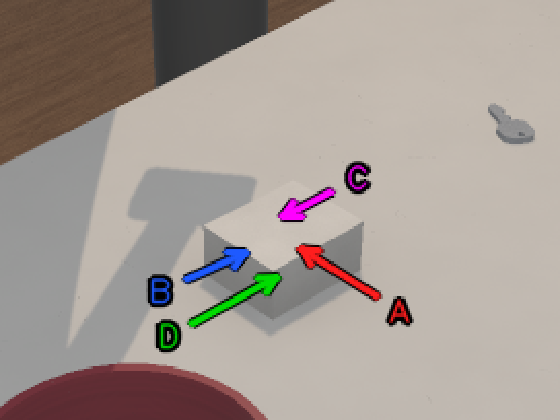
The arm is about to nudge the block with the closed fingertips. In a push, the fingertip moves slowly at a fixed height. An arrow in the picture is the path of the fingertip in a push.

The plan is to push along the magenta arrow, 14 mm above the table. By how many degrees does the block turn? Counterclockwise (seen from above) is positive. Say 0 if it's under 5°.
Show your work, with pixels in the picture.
The push goes from (330, 192) to (283, 216).
In the picture, it goes mostly left.
The center of mass is at (283, 247).
The push's line passes above the center of mass.
Pushing left, above the center of mass, turns it counterclockwise.
Answer: 19
